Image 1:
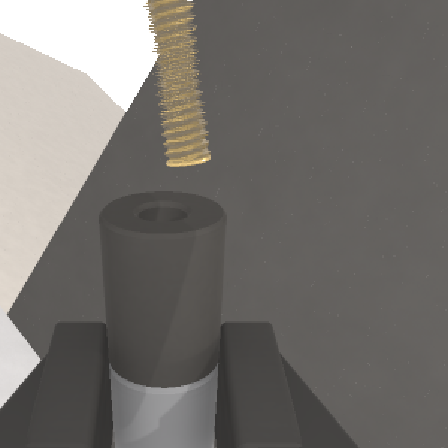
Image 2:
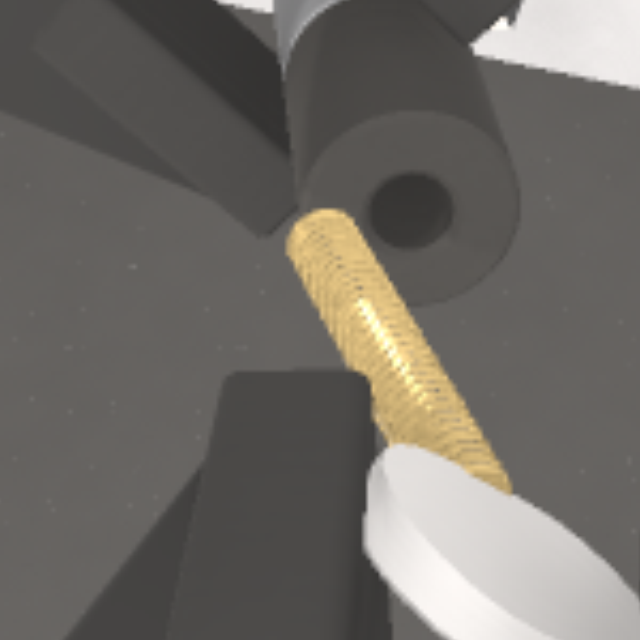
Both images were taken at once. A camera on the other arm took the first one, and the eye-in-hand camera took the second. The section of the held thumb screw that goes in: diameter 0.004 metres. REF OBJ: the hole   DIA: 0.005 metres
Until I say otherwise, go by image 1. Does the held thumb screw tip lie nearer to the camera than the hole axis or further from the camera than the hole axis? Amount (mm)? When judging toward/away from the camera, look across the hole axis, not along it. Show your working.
Image 1: tip at (188, 162), hole at (162, 210)
Image 2: tip at (322, 240), hole at (412, 216)
Let g be the gap along the axis, d the offset away from image 1's camera, and s the offset to the right in image 1
s ≈ 2.4 mm
In image 1 it looks 4.0 mm out along the axis: 0.94 g + 0.34 d - 0.01 s = 4.0
In image 2 it looks 0.2 mm out along the axis: 0.5 g + 0.73 d + 0.46 s = 0.2
Solving: g = 6.3 mm, d = -5.5 mm
=> nearer, 5.5 mm
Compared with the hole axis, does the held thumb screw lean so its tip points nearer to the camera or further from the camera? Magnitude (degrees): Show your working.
If it were straight, the held thumb screw would be seen about 74° from end-on
It's seen about 82° from end-on
Its rear end leans 82 - 74 = 8° further from the camera, so its tip points nearer to the camera
=> nearer, 8°
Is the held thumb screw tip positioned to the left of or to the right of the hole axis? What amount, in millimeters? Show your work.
Tip at (188, 162), hole at (162, 210)
Gap along the axis ≈ 6.3 mm
Pushed straight in, it lands at (187, 231)
Its miss has a component of 24.8 px to the right
Scale that way ≈ 10.39 px/mm
Offset = 24.8 / 10.39 = 2.4 mm
=> right, 2.4 mm
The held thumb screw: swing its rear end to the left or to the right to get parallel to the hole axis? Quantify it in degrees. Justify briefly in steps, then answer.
Tip at (188, 162)
10 mm back along its center line: (172, 30)
If it were straight, that would be at (191, 29)
The difference has a component of 19.1 px to the left
At about 12.93 px/mm, that's 19.1 / 12.93 = 1.5 mm
Its rear end leans asin(1.5 / 10) = 9° that way, so its tip points to the right
=> right, 9°
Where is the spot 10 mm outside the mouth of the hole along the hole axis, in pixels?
(162, 103)
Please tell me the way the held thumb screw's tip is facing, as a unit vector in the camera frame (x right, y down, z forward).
[0.15, 0.89, 0.44]
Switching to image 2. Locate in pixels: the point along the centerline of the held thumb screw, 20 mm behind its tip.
(445, 458)
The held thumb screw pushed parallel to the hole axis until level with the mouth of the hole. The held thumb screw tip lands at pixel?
(314, 183)
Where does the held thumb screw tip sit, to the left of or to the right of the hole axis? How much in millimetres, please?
left, 5.1 mm
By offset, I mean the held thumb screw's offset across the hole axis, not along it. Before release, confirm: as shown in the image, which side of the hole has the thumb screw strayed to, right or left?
Left
